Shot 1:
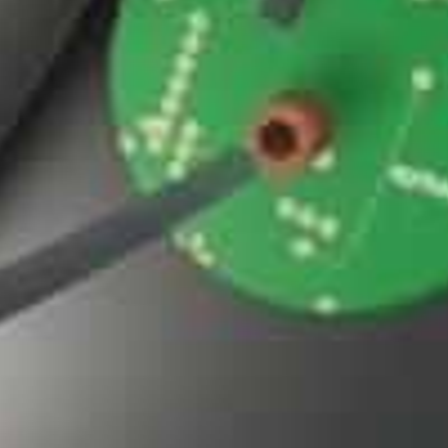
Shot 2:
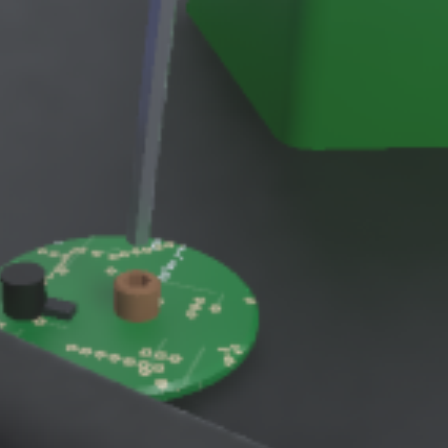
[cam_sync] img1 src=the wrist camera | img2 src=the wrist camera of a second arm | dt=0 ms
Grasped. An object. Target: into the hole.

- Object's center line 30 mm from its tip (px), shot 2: (157, 58)
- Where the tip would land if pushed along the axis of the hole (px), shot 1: (276, 139)
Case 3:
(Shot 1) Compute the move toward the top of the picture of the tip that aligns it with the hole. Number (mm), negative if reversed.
0.0
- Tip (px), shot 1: (242, 163)
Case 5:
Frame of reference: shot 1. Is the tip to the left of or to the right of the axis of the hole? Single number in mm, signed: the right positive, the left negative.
-0.1
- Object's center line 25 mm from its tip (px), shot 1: (25, 282)
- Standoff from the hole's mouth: 6.9 mm
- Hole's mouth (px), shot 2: (137, 280)
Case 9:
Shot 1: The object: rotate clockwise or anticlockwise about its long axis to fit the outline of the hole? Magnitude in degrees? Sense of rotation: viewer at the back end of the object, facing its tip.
Hard to tell from this view: somewhere between 30° clockwise and 2° clockwise. A closer look or another angle would help.
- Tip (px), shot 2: (137, 240)
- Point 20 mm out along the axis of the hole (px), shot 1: (165, 217)
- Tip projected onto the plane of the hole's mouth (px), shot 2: (136, 280)
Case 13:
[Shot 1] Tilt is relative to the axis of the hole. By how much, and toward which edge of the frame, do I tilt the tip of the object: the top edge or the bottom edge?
4° toward the bottom edge
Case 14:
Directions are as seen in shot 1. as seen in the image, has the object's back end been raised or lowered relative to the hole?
it's been lowered.
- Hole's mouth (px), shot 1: (277, 140)
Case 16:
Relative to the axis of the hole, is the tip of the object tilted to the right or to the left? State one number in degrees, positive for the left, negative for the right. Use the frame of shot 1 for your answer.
-9
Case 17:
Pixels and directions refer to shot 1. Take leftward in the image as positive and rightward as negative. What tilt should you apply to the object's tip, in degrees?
9°
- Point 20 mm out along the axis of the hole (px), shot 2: (139, 158)
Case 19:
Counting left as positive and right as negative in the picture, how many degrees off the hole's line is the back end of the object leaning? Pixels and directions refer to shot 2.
-4°
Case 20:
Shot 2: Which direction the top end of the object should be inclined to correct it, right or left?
It should be inclined to the left.
